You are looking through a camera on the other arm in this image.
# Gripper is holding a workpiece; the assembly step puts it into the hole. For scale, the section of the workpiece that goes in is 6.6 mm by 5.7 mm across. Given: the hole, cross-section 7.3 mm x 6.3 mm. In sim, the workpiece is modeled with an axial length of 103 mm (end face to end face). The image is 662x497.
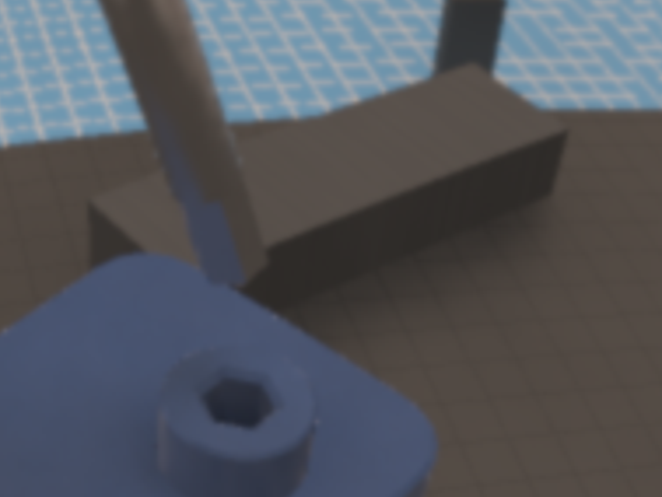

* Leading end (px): (234, 266)
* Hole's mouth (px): (239, 397)
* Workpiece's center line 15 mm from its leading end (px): (190, 135)
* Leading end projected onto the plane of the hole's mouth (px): (226, 360)
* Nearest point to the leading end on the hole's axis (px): (249, 303)

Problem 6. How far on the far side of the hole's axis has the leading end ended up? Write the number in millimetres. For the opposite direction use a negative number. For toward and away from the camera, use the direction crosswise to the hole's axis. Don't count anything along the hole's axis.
4.8
